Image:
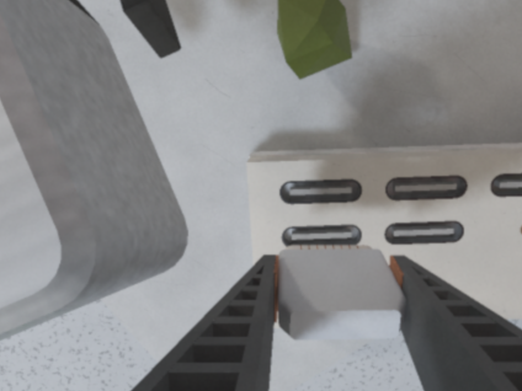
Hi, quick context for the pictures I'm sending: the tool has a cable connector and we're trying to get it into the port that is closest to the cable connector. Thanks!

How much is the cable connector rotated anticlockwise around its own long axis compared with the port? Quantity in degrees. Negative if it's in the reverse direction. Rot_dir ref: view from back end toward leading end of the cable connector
-2

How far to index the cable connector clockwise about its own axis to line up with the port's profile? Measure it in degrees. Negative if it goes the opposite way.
-2

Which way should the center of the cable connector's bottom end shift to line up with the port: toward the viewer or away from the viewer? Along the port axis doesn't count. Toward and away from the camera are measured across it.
Away

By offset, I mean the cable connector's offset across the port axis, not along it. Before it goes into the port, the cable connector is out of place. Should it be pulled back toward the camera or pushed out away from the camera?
Pushed out

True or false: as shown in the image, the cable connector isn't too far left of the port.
True

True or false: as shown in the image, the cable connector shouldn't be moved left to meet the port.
False

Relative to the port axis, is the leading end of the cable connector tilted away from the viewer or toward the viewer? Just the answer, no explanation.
Toward

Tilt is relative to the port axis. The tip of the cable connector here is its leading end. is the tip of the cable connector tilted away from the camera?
no
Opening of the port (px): [321, 236]
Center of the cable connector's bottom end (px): [328, 254]
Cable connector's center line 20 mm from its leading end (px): [334, 281]
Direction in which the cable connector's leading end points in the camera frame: [-0.06, -0.37, 0.93]
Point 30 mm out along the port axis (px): [326, 261]
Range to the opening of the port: 19.7 cm
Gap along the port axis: 37.7 mm
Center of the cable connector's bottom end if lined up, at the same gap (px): [327, 268]
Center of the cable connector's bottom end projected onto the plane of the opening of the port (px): [322, 224]
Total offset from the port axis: 5.0 mm
